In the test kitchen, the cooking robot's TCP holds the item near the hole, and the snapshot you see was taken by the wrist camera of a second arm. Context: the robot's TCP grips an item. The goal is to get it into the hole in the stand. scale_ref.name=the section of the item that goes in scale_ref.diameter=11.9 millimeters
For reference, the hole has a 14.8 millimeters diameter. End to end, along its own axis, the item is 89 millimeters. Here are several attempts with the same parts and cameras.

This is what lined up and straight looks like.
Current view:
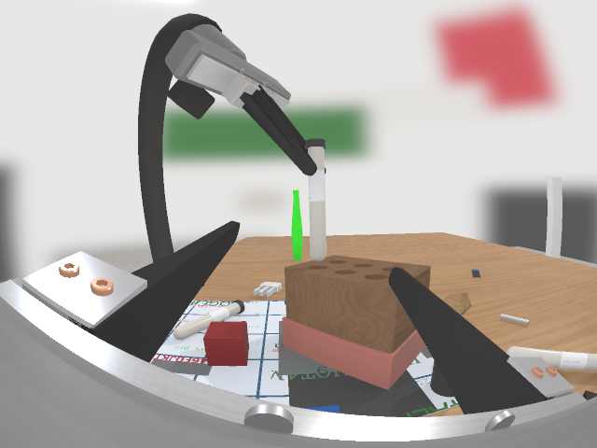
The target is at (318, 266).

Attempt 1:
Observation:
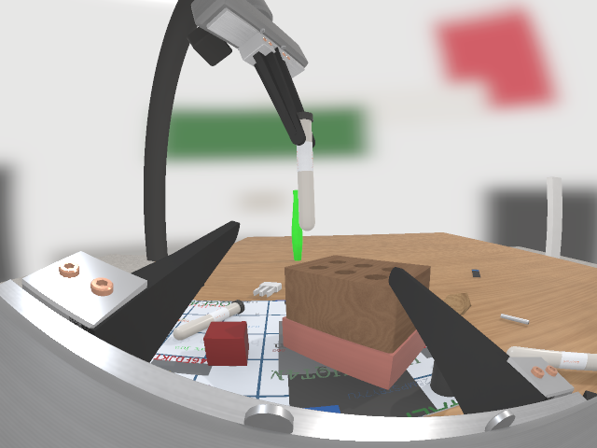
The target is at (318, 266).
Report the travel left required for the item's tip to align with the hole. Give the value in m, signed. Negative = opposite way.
-0.0077
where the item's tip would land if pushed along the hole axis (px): (308, 266)
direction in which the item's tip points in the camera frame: [0.03, 1.00, 0.06]

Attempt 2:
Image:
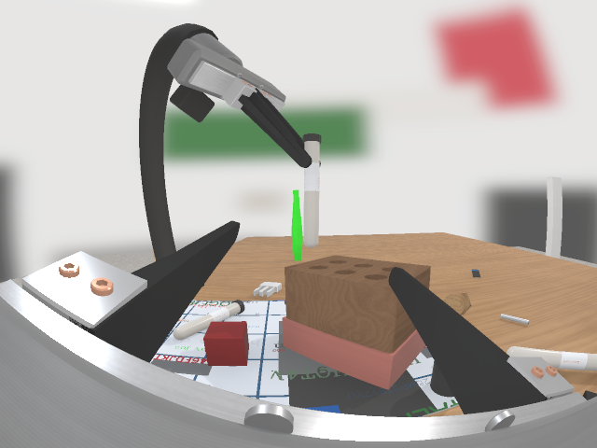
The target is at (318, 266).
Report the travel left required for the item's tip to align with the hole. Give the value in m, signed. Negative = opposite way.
-0.0055
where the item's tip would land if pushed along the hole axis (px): (311, 263)
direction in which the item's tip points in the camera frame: [-0.01, 1.00, 0.04]

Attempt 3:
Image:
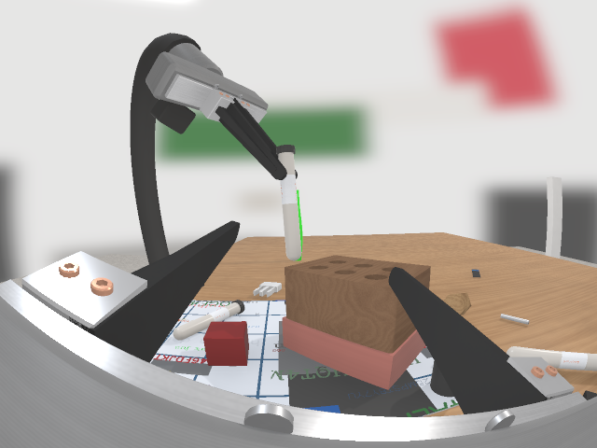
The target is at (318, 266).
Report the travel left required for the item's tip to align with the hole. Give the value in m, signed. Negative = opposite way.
-0.0180
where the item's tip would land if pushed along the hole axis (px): (294, 264)
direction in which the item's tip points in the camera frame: [0.08, 1.00, 0.03]

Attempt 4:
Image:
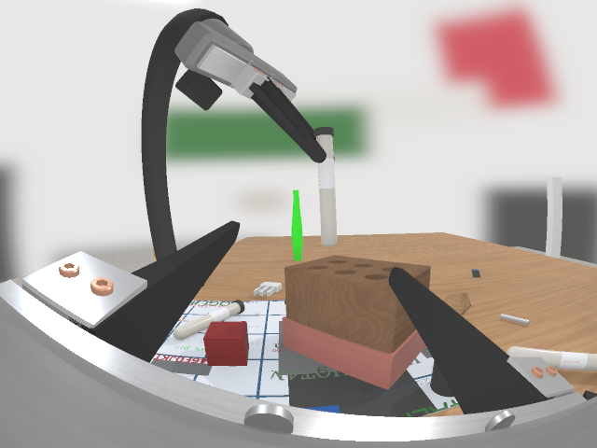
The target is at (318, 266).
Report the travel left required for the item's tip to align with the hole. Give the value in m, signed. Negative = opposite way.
0.0084
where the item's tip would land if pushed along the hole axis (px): (329, 265)
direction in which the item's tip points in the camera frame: [0.05, 0.99, 0.11]

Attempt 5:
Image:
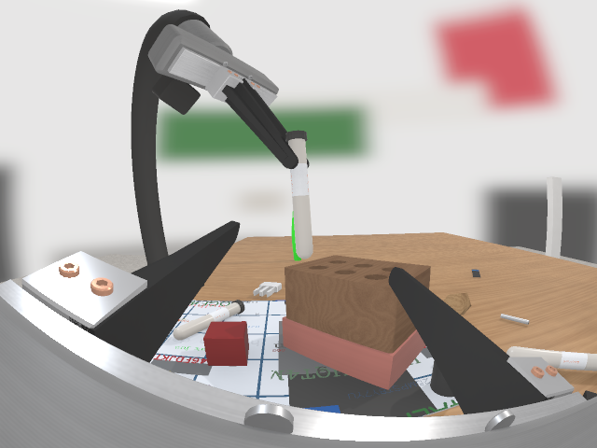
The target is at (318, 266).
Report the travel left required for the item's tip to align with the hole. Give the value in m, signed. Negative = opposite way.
-0.0095
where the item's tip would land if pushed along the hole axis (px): (305, 270)
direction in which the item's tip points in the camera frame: [0.07, 1.00, 0.06]

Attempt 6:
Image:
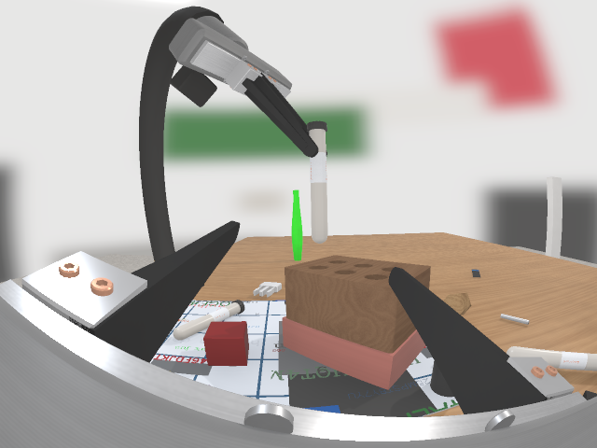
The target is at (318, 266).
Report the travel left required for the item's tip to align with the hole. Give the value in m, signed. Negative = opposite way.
0.0012
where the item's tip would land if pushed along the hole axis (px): (320, 266)
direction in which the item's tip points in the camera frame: [0.02, 1.00, 0.06]

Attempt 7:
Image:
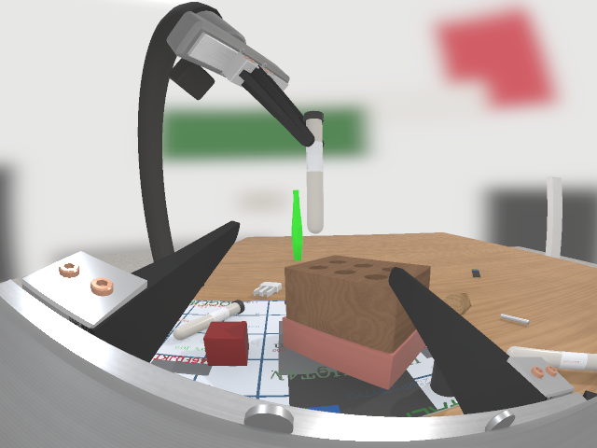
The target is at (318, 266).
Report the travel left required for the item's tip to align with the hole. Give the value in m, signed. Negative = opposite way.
-0.0018
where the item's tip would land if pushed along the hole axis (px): (315, 268)
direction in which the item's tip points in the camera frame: [0.01, 1.00, 0.02]
